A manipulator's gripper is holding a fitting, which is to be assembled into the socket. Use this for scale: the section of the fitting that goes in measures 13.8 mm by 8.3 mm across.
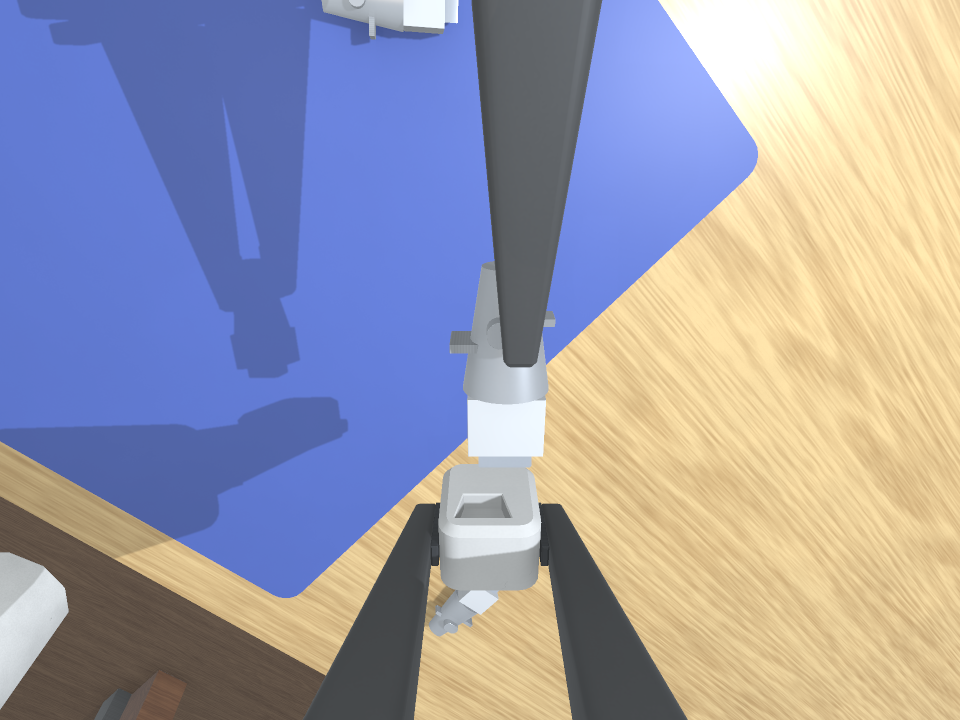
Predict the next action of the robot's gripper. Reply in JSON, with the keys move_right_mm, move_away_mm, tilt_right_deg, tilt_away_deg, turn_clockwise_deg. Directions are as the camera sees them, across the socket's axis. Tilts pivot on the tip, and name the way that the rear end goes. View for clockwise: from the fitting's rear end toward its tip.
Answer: {"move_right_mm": -5.9, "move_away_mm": 4.4, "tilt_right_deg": 0, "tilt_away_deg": 0, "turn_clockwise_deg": 0}
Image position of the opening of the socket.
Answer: [482, 505]
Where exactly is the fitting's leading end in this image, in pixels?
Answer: [504, 458]
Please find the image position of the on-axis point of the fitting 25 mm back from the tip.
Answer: [505, 375]
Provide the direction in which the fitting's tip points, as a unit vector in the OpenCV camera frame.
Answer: [0.00, 0.91, 0.41]
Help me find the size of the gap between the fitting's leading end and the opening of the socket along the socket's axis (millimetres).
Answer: 19 mm
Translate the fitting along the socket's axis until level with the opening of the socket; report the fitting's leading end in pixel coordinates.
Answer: [503, 515]
